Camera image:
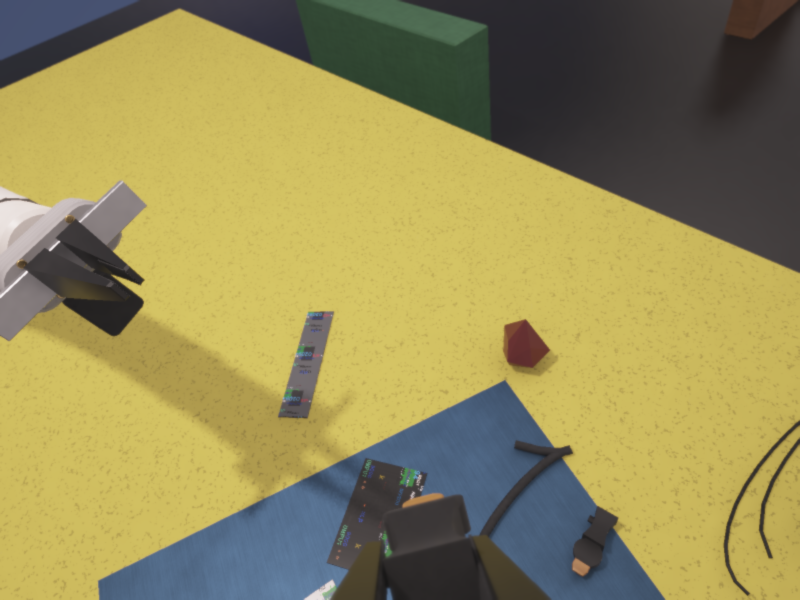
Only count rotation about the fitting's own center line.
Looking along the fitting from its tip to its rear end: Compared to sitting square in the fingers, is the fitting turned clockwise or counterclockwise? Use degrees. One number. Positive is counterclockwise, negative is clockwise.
-11
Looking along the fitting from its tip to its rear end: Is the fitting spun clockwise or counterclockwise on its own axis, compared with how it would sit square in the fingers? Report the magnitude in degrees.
clockwise, 11°
